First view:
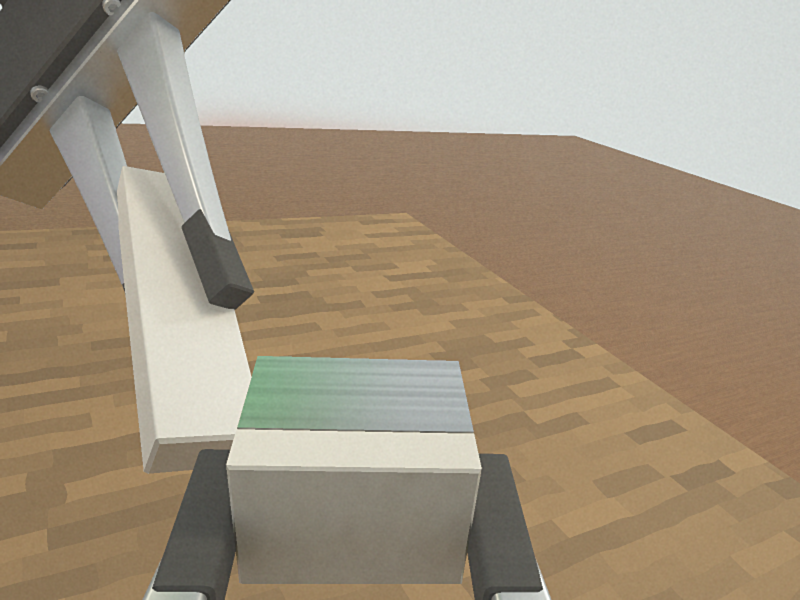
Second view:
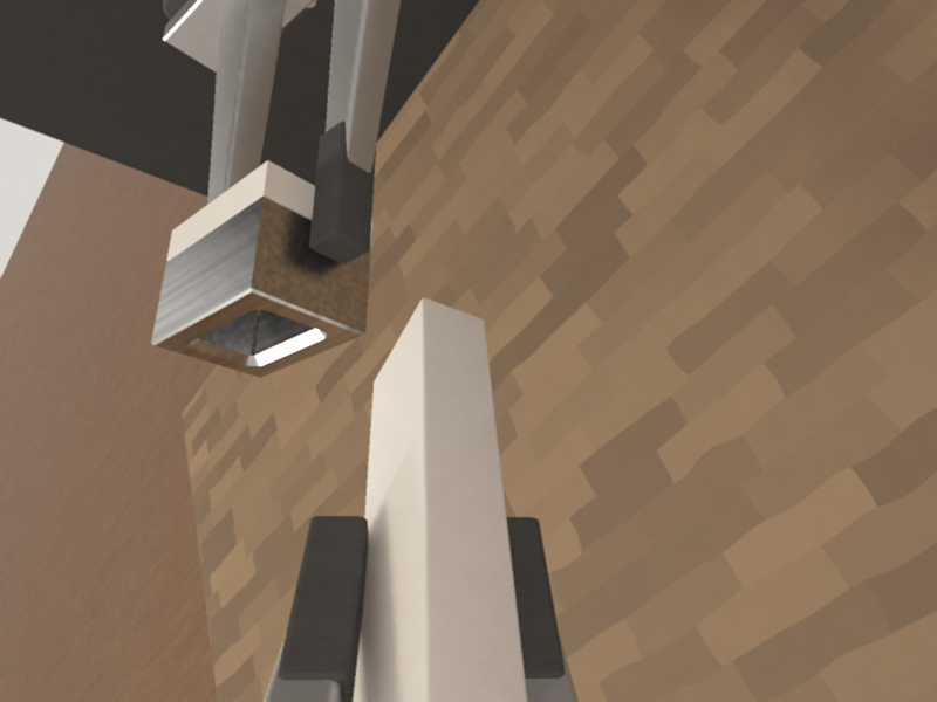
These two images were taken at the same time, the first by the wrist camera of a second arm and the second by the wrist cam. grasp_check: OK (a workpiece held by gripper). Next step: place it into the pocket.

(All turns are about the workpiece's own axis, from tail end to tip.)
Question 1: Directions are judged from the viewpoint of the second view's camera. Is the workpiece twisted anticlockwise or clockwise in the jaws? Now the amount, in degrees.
clockwise, 24 degrees
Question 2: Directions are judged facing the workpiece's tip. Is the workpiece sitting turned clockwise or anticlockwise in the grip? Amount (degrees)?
anticlockwise, 24 degrees
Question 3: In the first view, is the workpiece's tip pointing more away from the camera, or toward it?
toward
